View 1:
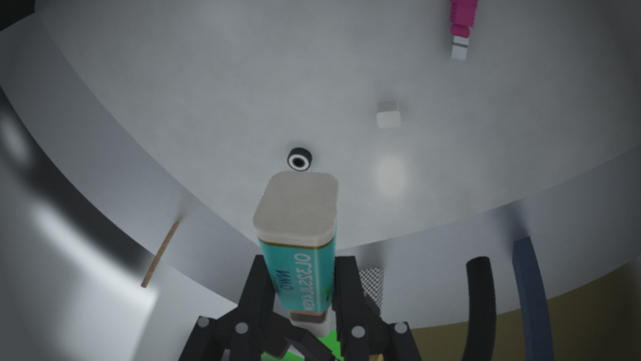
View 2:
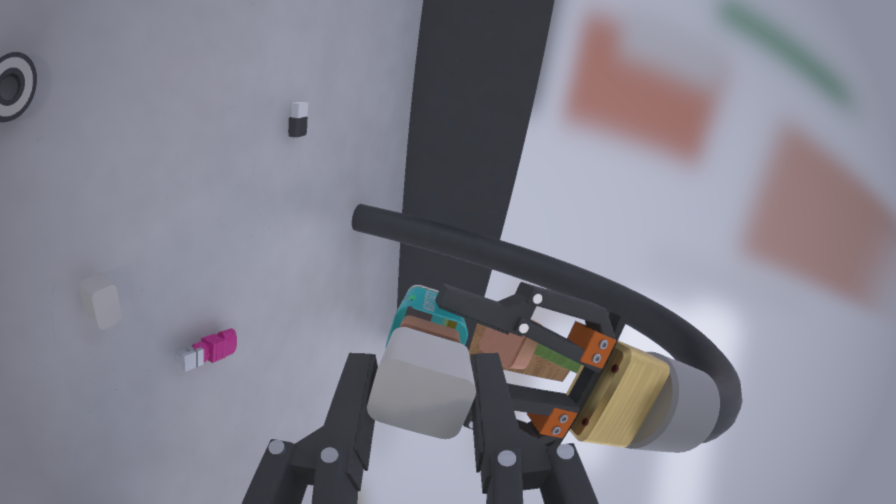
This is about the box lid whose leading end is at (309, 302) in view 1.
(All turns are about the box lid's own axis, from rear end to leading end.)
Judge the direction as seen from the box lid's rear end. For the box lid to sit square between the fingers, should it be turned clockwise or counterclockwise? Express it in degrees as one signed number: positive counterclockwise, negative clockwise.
18
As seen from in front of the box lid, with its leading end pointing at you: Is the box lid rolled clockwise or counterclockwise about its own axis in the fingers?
counterclockwise
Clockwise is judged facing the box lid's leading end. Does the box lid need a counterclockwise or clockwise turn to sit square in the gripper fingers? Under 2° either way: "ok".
clockwise
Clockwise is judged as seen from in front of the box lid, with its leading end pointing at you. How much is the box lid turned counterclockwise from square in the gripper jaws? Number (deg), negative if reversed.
18
